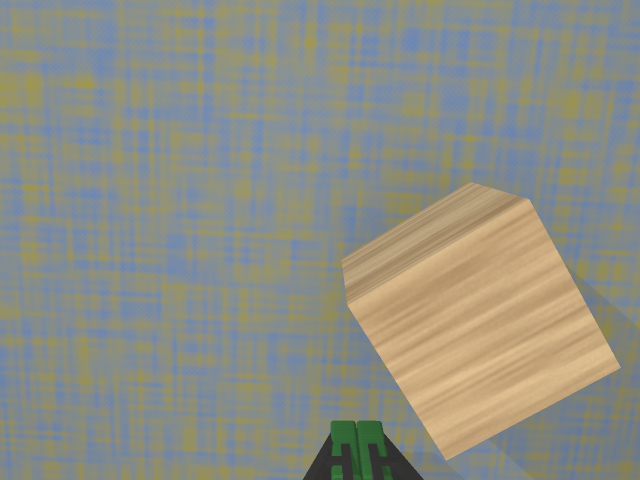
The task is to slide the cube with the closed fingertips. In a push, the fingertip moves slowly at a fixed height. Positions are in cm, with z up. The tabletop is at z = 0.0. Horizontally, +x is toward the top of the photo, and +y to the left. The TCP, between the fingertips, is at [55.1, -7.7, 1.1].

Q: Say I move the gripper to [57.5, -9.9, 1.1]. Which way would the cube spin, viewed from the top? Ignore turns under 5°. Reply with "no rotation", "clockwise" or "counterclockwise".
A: counterclockwise

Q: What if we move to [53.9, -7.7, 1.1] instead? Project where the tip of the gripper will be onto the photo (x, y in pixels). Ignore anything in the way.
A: [355, 467]
